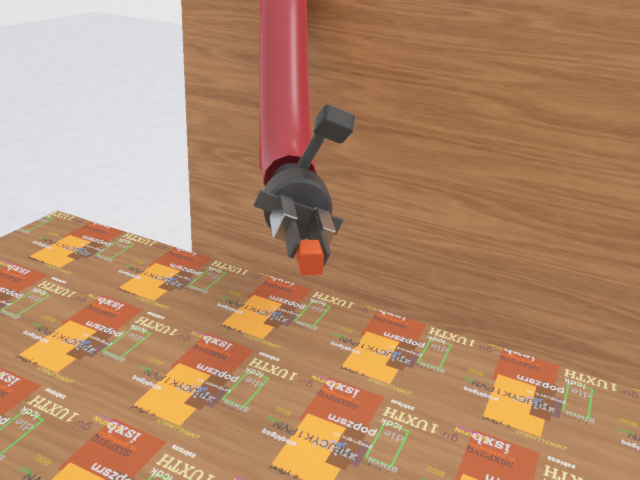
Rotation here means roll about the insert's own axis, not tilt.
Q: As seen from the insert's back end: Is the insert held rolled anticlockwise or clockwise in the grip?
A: clockwise
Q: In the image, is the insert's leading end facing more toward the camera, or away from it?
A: toward
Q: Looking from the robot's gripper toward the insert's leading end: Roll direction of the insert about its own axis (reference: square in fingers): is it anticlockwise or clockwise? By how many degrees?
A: clockwise, 21.3°
